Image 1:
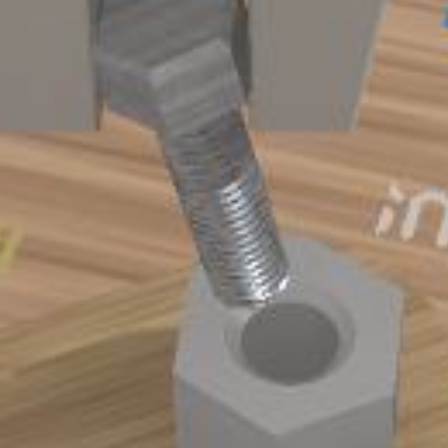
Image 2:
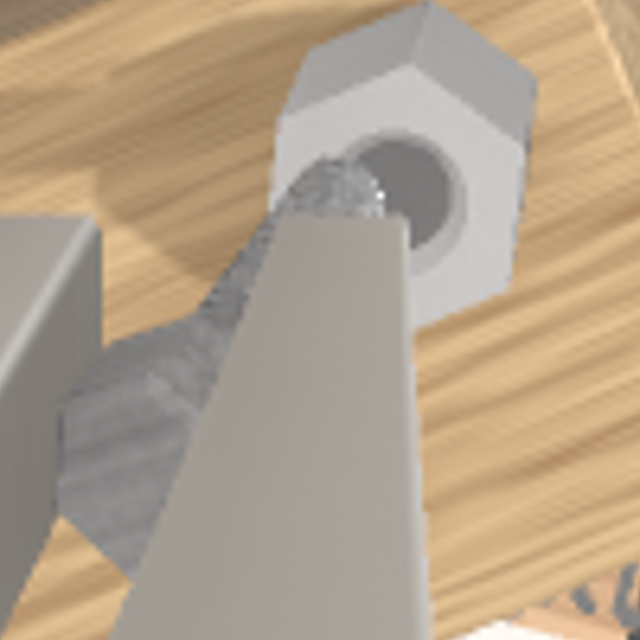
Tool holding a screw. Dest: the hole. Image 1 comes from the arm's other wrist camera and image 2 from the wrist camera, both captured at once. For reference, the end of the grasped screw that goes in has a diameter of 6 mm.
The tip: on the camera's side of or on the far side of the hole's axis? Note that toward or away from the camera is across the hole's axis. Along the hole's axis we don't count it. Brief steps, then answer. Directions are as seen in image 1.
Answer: Image 1: tip at [250, 277], hole at [290, 331]
Image 2: tip at [339, 200], hole at [393, 204]
Let g be the gap along the axis, d the offset away from image 1's camera, and s the offset to the right in image 1
s ≈ -2.8 mm
In image 1 it looks 3.8 mm out along the axis: 0.6 g + 0.8 d + 0.01 s = 3.8
In image 2 it looks 0.6 mm out along the axis: 0.46 g - 0.85 d - 0.25 s = 0.6
Solving: g = 3.6 mm, d = 2.1 mm
=> Far side

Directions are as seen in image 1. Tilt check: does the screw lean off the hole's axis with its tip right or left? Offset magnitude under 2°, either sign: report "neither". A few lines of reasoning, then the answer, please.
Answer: Tip at [250, 277]
20 mm back along its center line: [190, 97]
If it were straight, that would be at [248, 90]
The difference has a component of 58.3 px left
At about 15.15 px/mm, that's 58.3 / 15.15 = 3.8 mm
Its back end leans asin(3.8 / 20) = 11° that way, so its tip points right
=> Right

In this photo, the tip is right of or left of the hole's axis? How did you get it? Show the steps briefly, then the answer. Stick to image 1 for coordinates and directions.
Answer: Tip at [250, 277], hole at [290, 331]
Gap along the axis ≈ 3.6 mm
Pushed straight in, it lands at [251, 308]
Its miss has a component of 39.2 px left
Scale that way ≈ 13.76 px/mm
Offset = 39.2 / 13.76 = 2.8 mm
=> Left
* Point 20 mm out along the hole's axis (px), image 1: [291, 150]
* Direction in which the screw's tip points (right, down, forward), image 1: [0.19, 0.66, 0.73]
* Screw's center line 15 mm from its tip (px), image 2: [242, 335]
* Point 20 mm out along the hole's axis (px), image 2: [341, 384]
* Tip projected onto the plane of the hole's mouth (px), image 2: [348, 172]

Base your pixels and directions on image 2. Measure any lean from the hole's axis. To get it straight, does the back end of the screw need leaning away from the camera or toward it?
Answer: Toward the camera

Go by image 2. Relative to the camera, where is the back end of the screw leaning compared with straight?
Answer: Away from the camera
